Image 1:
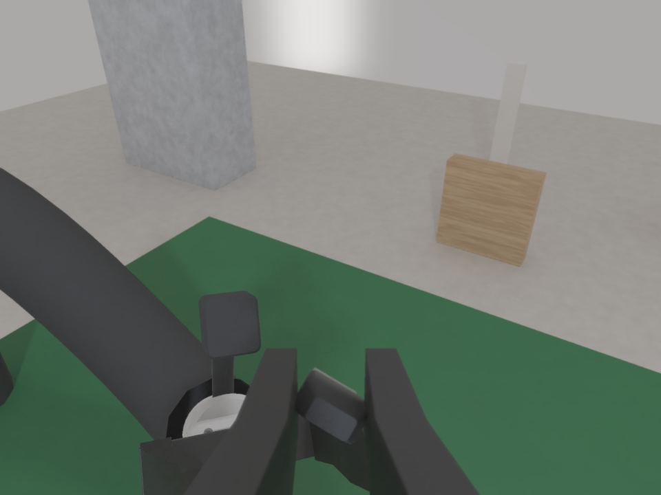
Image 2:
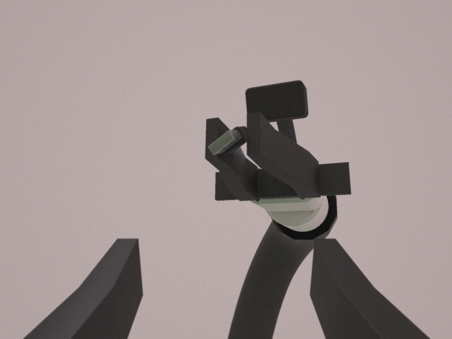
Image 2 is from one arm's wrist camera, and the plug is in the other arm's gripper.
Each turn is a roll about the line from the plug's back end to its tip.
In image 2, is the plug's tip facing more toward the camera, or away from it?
toward
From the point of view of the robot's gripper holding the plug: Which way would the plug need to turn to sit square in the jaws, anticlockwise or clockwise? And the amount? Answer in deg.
30 deg anticlockwise
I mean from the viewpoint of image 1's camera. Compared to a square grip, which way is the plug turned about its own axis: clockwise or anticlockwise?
clockwise
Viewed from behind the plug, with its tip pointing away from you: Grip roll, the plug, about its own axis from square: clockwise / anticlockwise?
clockwise
